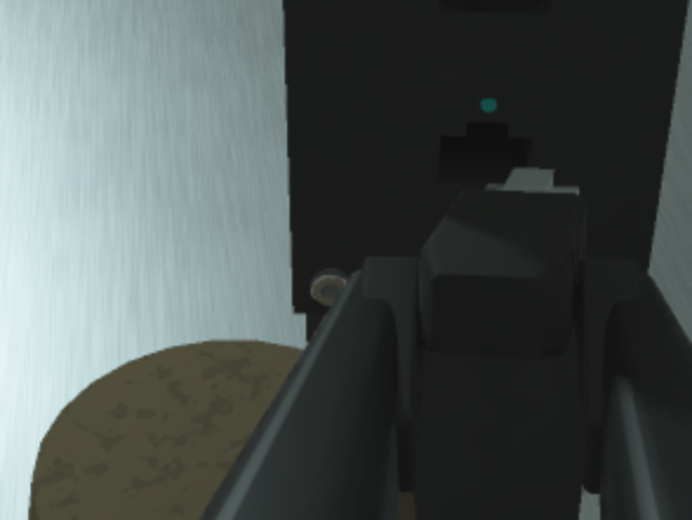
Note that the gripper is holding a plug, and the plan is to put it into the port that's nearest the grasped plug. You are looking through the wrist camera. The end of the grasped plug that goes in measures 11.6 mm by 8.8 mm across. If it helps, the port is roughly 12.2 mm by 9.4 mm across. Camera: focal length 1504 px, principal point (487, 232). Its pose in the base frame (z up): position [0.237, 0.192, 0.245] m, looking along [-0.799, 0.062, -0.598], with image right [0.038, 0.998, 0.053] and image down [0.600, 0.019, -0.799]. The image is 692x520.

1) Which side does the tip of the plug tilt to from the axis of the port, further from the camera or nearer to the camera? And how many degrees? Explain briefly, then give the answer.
Tip at (533, 210)
30 mm back along its center line: (507, 269)
If it were straight, that would be at (549, 369)
The difference has a component of 85.9 px nearer to the camera
At about 6.95 px/mm, that's 85.9 / 6.95 = 12.4 mm
Its rear end leans asin(12.4 / 30) = 24° that way, so its tip points further from the camera
Final answer: 24° further
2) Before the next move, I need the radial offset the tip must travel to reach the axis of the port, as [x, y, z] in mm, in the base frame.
[0.0, -5.8, 1.2]
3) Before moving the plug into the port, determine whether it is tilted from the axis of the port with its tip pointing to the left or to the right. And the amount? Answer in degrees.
7° right
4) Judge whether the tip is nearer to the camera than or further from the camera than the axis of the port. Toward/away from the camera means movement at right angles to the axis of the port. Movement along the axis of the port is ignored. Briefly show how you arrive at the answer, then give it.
Tip at (533, 210), port at (485, 159)
Gap along the axis ≈ 9.6 mm
Pushed straight in, it lands at (528, 167)
Its miss has a component of 12.0 px further from the camera
Scale that way ≈ 6.25 px/mm
Offset = 12.0 / 6.25 = 1.9 mm
Final answer: Further
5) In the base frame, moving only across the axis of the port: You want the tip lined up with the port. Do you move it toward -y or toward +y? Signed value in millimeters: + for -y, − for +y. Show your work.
Move to the right ≈ -5.6 mm, along [0.00, 0.99, 0.13]
Move further from the camera ≈ -1.9 mm, along [0.00, 0.13, -0.99]
y: -5.6 × 0.99 + -1.9 × 0.13 = -5.8 mm
Final answer: 5.8
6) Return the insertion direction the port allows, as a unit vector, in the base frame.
[-1.00, 0.00, 0.00]
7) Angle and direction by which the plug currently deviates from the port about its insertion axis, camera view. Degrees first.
3° counterclockwise
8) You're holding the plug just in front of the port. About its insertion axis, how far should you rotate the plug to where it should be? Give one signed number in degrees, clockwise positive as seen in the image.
+3°
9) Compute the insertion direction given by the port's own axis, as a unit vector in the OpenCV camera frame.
[-0.04, -0.60, 0.80]
